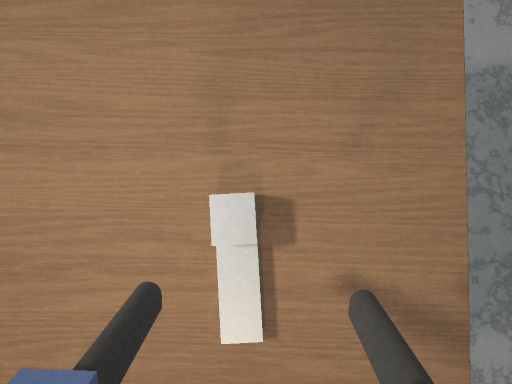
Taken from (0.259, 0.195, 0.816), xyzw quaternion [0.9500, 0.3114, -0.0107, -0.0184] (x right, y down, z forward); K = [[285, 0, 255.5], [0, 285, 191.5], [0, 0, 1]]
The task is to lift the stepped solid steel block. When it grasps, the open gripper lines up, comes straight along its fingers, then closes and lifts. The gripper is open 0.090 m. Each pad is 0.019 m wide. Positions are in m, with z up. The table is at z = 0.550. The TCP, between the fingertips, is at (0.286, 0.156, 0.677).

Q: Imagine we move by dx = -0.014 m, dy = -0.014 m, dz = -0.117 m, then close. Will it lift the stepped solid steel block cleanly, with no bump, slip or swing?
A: Yes

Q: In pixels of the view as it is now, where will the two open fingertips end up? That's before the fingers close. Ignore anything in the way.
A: (184, 258) and (285, 262)

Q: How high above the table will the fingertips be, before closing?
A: 0.010 m
